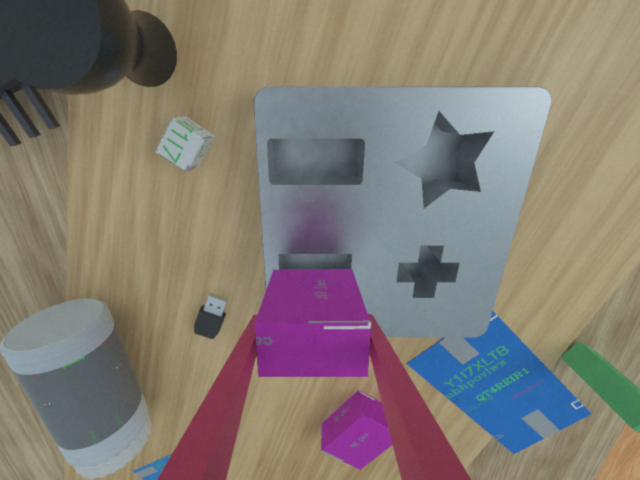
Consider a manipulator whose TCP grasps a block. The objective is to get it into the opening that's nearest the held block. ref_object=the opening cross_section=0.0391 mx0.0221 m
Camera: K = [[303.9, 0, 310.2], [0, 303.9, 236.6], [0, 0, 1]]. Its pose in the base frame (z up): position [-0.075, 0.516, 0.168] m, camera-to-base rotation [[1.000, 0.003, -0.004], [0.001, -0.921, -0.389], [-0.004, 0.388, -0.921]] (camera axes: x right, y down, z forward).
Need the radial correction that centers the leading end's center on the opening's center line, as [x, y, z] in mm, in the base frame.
[1.2, -0.6, 0.0]
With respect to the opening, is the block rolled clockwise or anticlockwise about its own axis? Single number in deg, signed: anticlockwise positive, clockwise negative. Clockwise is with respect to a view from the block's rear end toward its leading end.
1
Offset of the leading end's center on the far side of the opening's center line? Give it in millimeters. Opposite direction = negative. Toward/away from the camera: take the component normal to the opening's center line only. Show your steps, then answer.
Leading end at (312,289), opening at (315,272)
Gap along the axis ≈ 17.8 mm
Pushed straight in, it lands at (312,271)
Its miss has a component of 1.0 px nearer to the camera
Scale that way ≈ 1.62 px/mm
Offset = 1.0 / 1.62 = 0.6 mm
Final answer: -0.6
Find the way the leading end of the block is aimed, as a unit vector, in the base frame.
[0.00, -0.14, -0.99]
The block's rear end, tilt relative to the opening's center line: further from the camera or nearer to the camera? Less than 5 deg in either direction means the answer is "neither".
nearer
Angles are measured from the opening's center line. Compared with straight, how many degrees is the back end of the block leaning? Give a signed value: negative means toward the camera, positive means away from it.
-8°
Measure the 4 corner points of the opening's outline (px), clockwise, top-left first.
(278,253), (352,254), (350,289), (279,289)
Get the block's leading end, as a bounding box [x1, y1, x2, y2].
[273, 268, 352, 308]
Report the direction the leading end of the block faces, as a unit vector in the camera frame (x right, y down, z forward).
[0.01, -0.26, 0.97]
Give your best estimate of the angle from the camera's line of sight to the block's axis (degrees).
25 deg
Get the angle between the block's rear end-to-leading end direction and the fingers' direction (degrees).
0 deg
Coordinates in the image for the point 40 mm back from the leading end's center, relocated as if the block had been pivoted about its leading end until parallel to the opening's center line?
(313,348)
